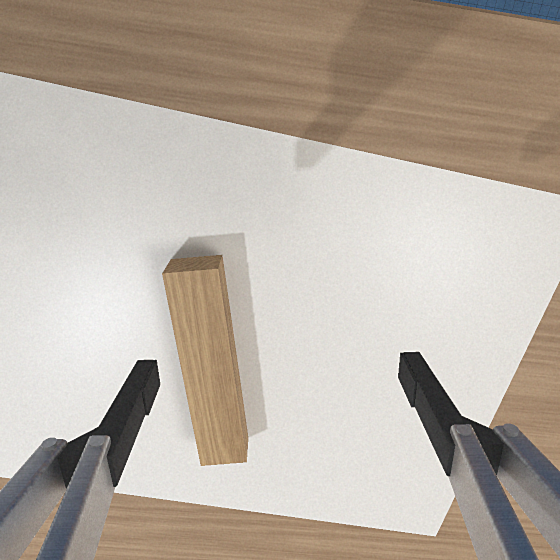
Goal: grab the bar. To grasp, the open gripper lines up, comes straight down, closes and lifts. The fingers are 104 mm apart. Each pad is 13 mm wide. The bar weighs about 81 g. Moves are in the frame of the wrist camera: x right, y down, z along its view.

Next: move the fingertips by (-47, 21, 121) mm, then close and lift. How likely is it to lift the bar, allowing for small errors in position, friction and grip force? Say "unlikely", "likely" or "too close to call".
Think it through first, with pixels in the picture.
Open fingertips: (138, 366) and (286, 362)
Their height above the table: 10 mm
Way in: clear.
The fingers overlap it by 15 mm from their tips.
Width at the pads: 34 mm
Once gripped, the pads press on it head-on.
Weight: about 81 g
Center of mass: (210, 366), 1 mm horizontally from the middle of where it's gripped
The pads can hold that.
Answer: likely

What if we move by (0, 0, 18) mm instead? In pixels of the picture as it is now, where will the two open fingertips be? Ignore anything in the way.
(169, 364) and (388, 357)

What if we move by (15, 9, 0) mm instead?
(194, 392) and (434, 385)

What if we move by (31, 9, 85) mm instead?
(246, 357) and (412, 353)

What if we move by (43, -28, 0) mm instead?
(258, 307) and (498, 300)

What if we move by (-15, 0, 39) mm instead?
(150, 356) and (350, 350)
